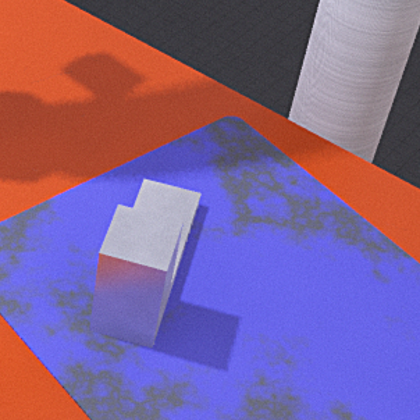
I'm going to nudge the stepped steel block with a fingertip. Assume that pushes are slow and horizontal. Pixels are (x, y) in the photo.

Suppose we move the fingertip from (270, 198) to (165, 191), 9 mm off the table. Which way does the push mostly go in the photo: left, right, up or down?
left

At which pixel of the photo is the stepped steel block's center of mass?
(141, 265)

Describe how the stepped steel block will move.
It slides, and turns counterclockwise by about 15° (seen from above).
